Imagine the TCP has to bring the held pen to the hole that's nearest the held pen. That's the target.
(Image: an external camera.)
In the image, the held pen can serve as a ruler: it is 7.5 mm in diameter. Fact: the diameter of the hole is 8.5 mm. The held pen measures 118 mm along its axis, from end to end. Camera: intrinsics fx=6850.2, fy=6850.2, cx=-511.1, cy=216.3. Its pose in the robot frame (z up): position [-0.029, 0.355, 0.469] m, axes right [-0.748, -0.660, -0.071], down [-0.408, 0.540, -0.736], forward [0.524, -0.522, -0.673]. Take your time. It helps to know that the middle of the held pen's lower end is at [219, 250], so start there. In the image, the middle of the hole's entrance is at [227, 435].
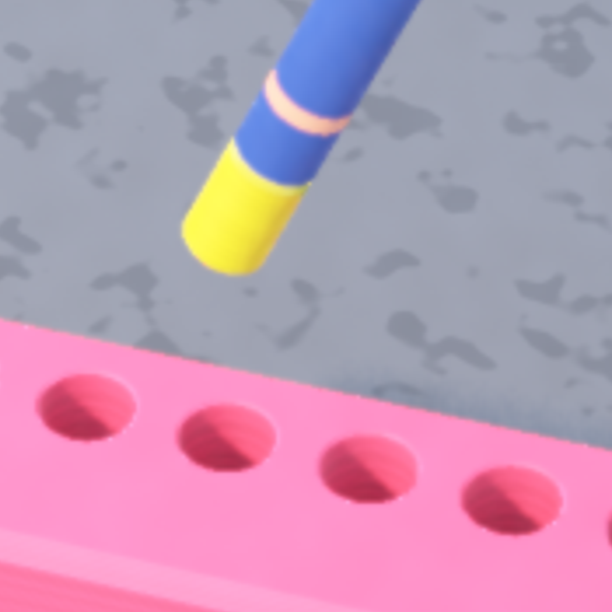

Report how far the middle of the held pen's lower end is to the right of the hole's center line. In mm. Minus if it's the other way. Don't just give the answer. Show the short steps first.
Bottom at [219, 250], hole at [227, 435]
Gap along the axis ≈ 22.4 mm
Pushed straight in, it lands at [218, 438]
Its miss has a component of 8.5 px to the left
Scale that way ≈ 11.55 px/mm
Offset = 8.5 / 11.55 = 0.7 mm
Answer: -0.7
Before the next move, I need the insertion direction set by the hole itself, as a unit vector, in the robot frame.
[0.00, 0.00, -1.00]
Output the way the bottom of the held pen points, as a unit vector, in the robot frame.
[0.31, 0.25, -0.92]
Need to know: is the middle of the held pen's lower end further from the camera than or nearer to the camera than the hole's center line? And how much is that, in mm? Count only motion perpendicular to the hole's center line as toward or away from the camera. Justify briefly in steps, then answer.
Bottom at [219, 250], hole at [227, 435]
Gap along the axis ≈ 22.4 mm
Pushed straight in, it lands at [218, 438]
Its miss has a component of 3.3 px nearer to the camera
Scale that way ≈ 8.05 px/mm
Offset = 3.3 / 8.05 = 0.4 mm
Answer: Nearer, 0.4 mm
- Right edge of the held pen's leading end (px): [248, 259]
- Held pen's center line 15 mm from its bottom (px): [291, 128]
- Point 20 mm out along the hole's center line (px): [227, 267]
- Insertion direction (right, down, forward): [0.07, 0.74, 0.67]
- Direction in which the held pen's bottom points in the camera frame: [-0.33, 0.68, 0.65]
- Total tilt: 24 deg
